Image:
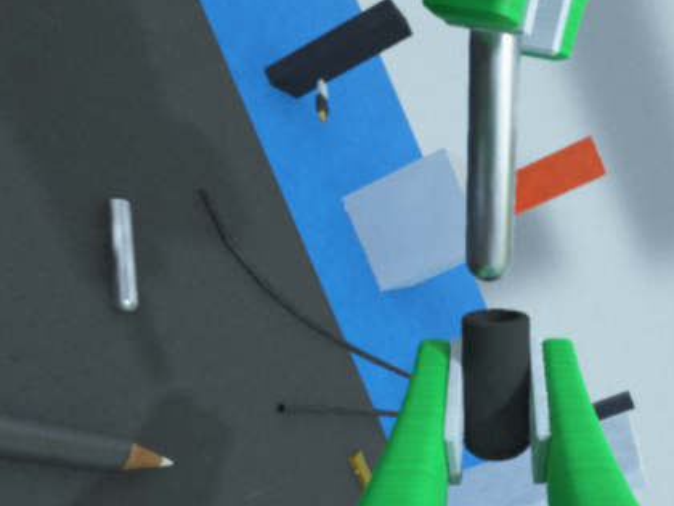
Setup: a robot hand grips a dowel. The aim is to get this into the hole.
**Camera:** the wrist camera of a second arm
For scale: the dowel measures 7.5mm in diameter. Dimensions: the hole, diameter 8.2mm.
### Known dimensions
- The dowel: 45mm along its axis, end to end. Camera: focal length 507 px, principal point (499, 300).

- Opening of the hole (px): (495, 315)
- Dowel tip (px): (488, 281)
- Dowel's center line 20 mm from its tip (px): (491, 151)
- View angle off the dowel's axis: 78°
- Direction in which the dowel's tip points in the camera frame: [-0.03, 0.97, 0.24]
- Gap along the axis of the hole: 6.2 mm
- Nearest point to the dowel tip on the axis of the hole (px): (495, 278)
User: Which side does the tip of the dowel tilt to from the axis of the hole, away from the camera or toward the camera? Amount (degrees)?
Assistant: 2° away
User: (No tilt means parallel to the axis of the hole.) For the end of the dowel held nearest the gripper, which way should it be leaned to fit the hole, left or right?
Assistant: left
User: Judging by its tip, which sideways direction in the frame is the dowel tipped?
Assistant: Left
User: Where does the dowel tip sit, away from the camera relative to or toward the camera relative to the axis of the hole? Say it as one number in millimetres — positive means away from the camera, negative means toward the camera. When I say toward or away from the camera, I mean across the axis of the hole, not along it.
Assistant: -2.0
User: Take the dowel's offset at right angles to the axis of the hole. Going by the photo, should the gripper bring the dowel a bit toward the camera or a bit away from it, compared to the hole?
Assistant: A bit away from the camera, 2.0 mm.
